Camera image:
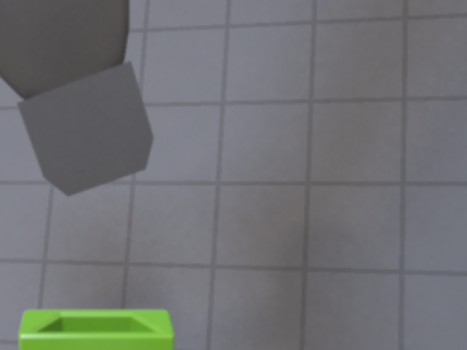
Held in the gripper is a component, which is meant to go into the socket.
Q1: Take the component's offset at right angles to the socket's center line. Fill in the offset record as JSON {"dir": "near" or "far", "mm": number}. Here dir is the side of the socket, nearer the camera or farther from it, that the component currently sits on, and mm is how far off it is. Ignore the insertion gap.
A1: {"dir": "far", "mm": 8.6}
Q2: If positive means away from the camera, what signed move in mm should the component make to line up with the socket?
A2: -8.6 mm
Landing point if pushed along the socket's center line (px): [105, 301]
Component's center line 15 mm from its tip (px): [77, 93]
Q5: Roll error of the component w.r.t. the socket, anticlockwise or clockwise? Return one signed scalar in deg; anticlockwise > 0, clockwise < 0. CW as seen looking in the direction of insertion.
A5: 1.5
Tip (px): [106, 182]
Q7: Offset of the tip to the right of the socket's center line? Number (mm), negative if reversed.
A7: 1.7
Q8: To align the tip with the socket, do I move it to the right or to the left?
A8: Left
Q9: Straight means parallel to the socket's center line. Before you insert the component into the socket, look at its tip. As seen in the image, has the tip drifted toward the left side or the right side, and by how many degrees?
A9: The right side, 19.0 degrees
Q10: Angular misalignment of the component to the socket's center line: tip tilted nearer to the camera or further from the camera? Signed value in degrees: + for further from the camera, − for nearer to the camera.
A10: -8.6
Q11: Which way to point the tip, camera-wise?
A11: Away from the camera.
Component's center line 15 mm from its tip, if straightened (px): [107, 88]
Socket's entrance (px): [96, 321]
